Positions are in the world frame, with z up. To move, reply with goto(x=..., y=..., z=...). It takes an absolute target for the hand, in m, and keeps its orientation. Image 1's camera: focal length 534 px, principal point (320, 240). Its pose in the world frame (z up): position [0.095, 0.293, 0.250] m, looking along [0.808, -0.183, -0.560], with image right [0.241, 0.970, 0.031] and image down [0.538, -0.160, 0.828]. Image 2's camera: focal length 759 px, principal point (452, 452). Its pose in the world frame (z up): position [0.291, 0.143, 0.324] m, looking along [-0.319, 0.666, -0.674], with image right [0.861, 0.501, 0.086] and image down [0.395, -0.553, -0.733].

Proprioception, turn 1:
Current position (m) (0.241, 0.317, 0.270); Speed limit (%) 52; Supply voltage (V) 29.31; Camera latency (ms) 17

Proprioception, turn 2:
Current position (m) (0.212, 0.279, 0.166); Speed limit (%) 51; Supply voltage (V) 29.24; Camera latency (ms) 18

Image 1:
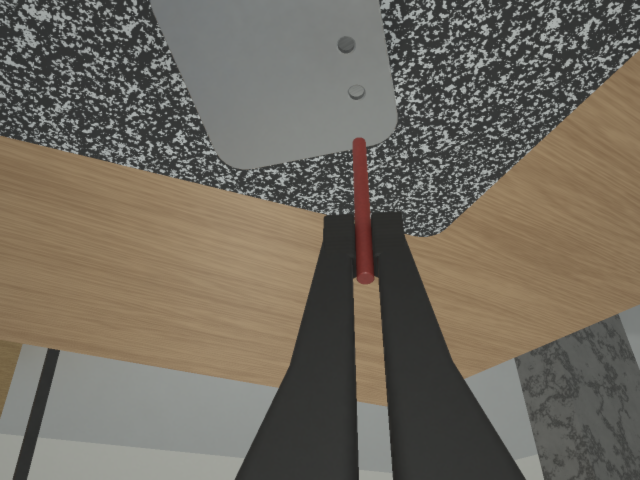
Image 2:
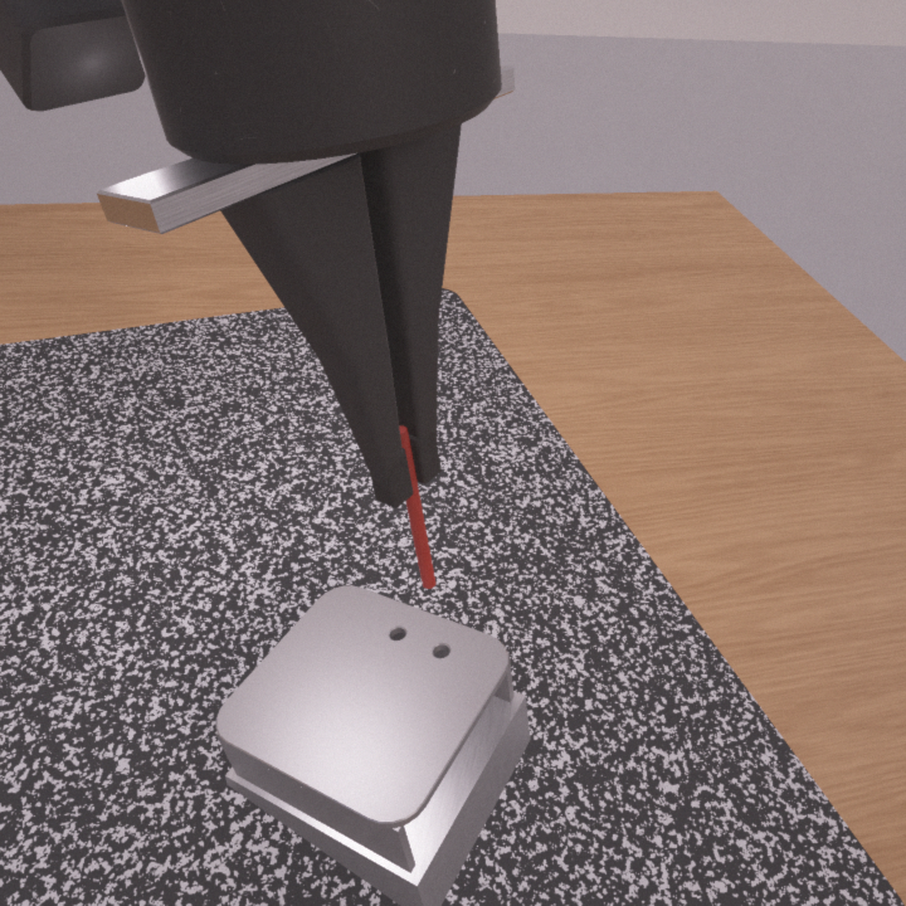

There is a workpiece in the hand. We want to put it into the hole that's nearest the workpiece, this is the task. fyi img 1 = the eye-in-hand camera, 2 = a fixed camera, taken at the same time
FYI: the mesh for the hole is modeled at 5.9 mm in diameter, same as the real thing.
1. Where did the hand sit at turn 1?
(0.241, 0.317, 0.270)
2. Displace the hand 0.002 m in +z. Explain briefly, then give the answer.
Now at (0.212, 0.279, 0.166)
Move by (0.000, 0.000, 0.002)
x: 0.212 + 0.000 = 0.212
y: 0.279 + 0.000 = 0.279
z: 0.166 + 0.002 = 0.168
Final answer: goto(x=0.212, y=0.279, z=0.168)
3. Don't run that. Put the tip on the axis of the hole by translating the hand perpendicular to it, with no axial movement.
goto(x=0.212, y=0.279, z=0.166)
